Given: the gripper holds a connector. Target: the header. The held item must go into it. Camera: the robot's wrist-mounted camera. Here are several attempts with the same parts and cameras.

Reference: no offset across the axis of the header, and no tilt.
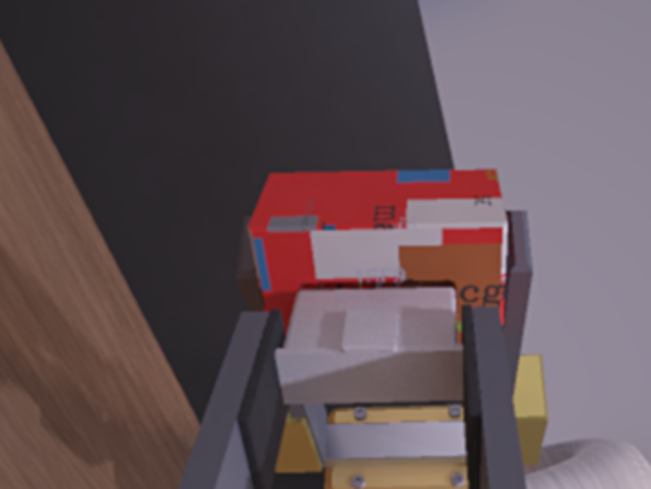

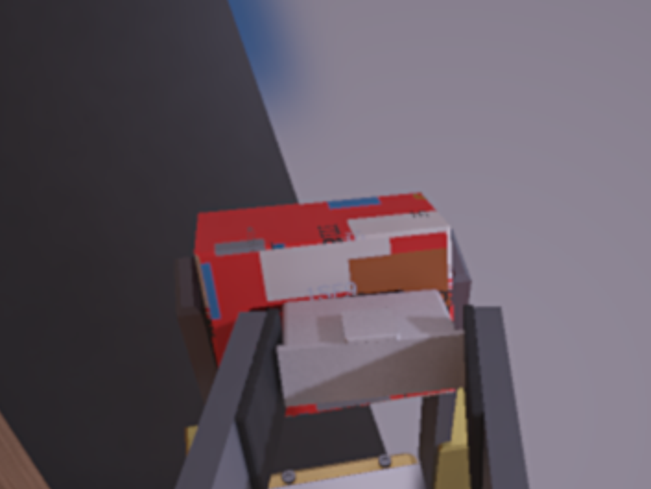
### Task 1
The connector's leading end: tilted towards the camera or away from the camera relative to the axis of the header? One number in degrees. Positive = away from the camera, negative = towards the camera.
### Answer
1
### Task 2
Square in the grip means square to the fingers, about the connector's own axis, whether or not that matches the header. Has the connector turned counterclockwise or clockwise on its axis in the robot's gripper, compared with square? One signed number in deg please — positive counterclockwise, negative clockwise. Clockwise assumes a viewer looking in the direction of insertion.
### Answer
0
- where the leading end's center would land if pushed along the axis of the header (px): (362, 316)
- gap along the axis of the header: 2 mm
